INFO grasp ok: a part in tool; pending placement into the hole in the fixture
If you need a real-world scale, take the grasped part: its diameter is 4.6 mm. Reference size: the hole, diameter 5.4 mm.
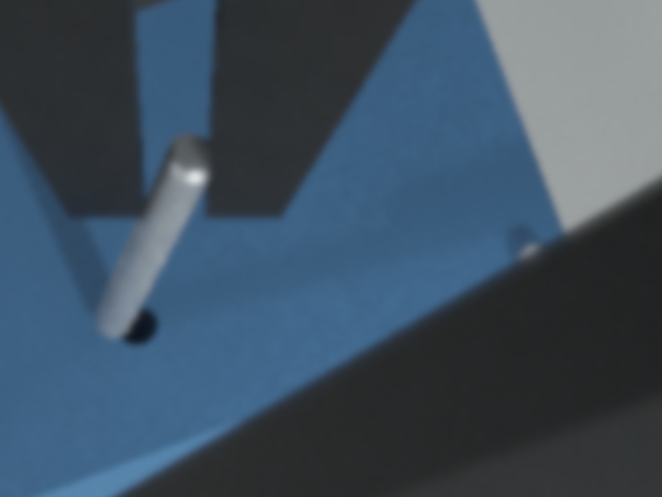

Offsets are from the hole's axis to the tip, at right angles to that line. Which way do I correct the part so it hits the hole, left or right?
right
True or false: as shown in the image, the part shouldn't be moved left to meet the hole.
True
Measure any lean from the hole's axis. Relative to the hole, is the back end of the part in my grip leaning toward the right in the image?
Yes
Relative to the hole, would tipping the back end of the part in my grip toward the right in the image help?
No
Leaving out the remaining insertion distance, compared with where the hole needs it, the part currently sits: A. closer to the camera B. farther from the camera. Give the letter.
B
